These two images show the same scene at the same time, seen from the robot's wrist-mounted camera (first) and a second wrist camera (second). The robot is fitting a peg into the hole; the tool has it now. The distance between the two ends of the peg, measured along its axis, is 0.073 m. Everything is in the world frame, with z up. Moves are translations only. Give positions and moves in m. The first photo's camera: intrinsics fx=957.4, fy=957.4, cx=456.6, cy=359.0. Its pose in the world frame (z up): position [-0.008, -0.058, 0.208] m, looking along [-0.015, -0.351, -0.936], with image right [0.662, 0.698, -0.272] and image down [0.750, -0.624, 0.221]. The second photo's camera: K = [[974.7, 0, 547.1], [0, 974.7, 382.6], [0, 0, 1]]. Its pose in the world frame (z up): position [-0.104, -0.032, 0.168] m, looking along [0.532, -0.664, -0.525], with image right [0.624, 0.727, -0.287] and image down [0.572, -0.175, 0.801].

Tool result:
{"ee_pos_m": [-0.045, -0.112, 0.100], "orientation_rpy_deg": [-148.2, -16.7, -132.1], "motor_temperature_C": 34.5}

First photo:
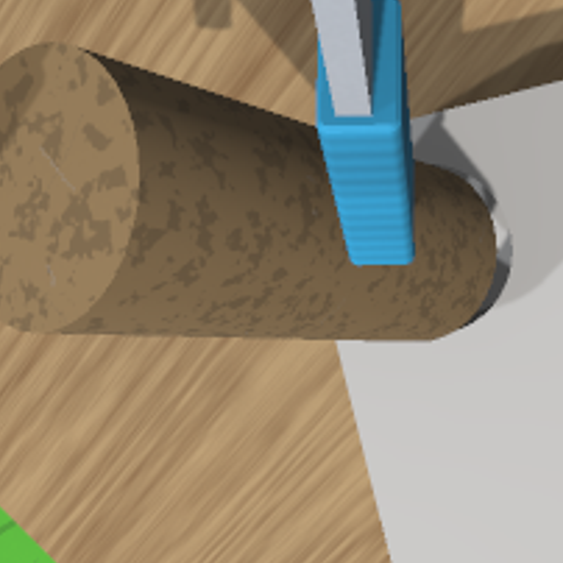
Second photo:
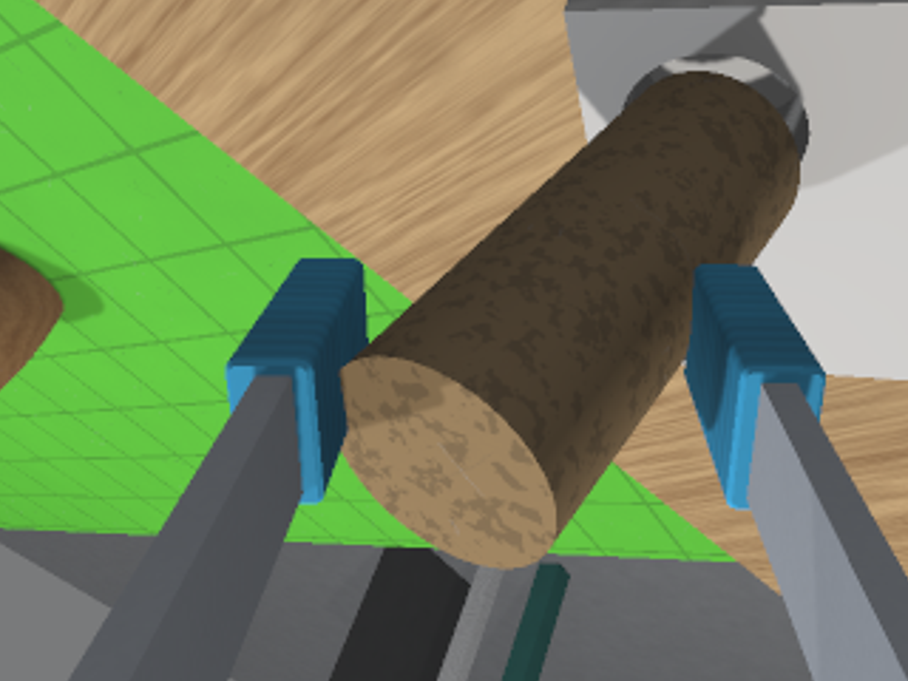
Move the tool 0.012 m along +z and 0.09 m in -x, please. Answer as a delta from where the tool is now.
[-0.090, 0.000, 0.012]

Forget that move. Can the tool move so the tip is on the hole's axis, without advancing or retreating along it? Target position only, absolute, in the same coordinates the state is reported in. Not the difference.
[-0.045, -0.112, 0.100]

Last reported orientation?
[-148.2, -16.7, -132.1]
